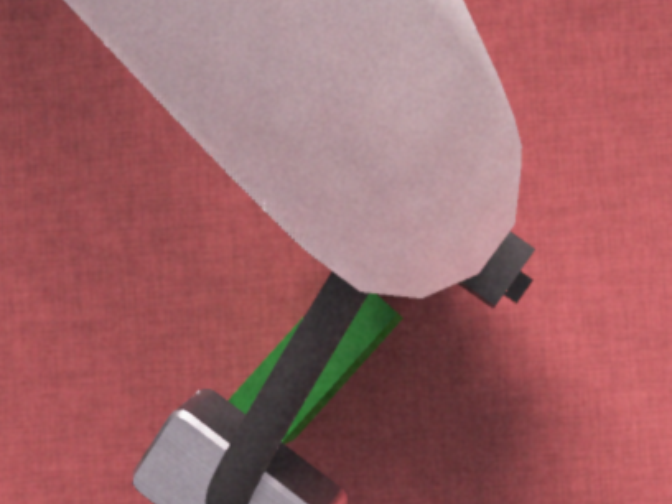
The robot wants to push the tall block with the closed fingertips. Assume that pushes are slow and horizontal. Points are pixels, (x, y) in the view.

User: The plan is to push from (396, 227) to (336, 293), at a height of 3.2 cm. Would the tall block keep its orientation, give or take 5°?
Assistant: No.
